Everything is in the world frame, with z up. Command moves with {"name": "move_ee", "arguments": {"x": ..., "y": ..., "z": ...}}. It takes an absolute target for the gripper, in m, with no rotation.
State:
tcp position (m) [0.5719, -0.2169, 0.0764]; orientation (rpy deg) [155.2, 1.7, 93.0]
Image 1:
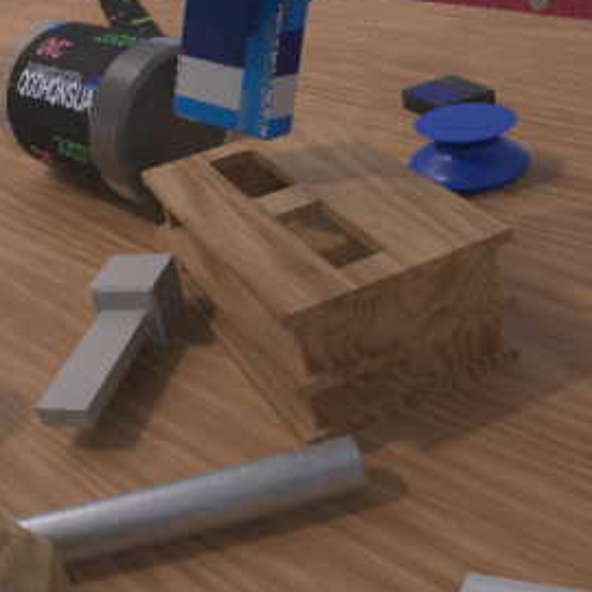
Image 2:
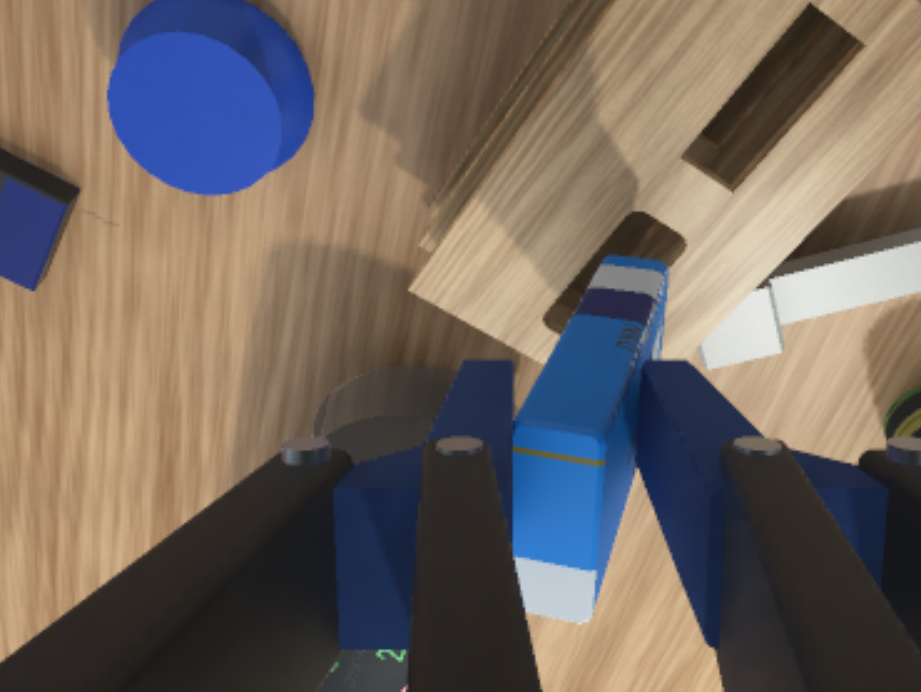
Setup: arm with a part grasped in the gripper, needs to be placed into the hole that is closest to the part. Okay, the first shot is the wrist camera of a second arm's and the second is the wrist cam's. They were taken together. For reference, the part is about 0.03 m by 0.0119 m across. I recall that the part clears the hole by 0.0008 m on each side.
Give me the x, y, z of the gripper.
[0.5719, -0.2169, 0.0764]
